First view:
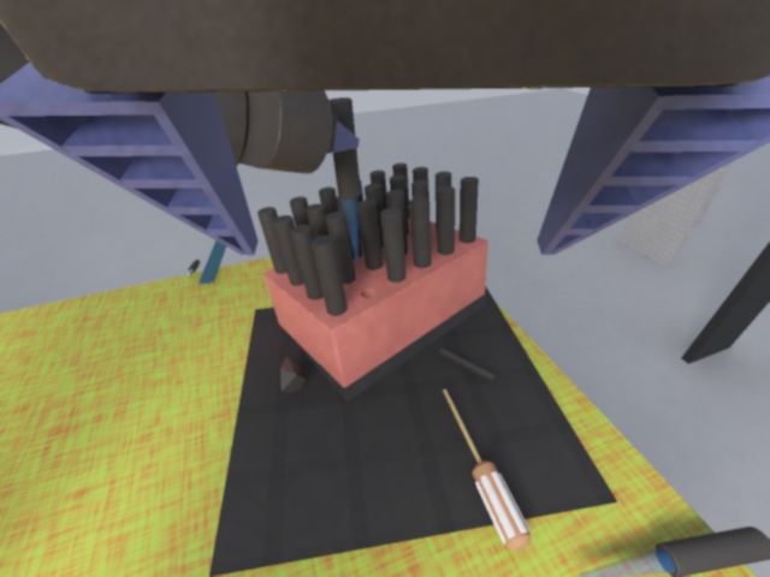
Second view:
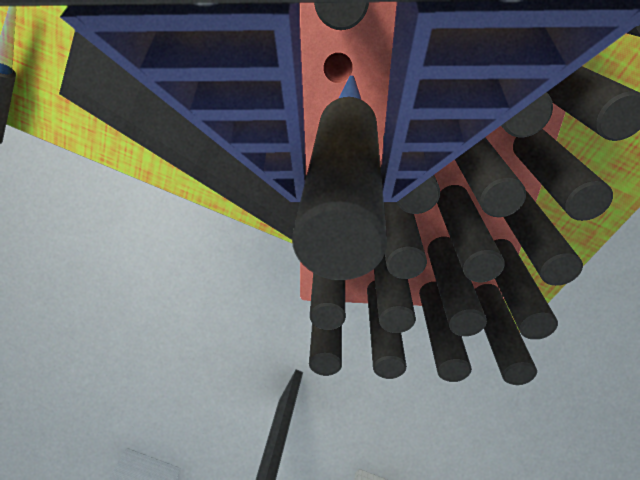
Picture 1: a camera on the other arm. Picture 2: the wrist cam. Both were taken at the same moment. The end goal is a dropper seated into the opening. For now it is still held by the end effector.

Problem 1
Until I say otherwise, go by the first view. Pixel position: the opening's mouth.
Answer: [368, 293]
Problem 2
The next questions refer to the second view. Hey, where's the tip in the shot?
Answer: [351, 78]
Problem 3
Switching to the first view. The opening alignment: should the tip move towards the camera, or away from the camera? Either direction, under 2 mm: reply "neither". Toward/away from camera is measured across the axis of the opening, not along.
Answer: Towards
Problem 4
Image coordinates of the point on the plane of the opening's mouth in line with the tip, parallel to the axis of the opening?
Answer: [362, 292]
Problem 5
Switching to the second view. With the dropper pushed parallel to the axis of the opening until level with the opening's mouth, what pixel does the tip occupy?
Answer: [350, 62]
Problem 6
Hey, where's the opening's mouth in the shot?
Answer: [338, 68]
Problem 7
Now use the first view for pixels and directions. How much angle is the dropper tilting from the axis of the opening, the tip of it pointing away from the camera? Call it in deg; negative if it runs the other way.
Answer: 1.2
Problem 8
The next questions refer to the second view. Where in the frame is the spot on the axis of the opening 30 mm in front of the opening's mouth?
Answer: [337, 84]
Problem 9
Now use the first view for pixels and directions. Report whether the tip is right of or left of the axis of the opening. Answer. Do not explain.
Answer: Left
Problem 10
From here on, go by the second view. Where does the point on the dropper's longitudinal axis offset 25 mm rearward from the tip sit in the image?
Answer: [350, 96]
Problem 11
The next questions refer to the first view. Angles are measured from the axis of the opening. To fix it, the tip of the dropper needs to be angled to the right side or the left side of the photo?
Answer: It needs to be angled to the right side.
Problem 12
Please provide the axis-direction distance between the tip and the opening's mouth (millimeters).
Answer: 31.6
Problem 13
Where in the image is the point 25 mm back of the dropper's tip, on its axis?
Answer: [353, 231]
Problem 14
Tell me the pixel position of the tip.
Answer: [357, 259]
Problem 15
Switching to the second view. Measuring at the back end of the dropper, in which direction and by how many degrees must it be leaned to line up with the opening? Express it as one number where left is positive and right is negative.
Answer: -2.2°
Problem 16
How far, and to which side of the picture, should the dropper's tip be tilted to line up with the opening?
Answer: 2.2° to the left
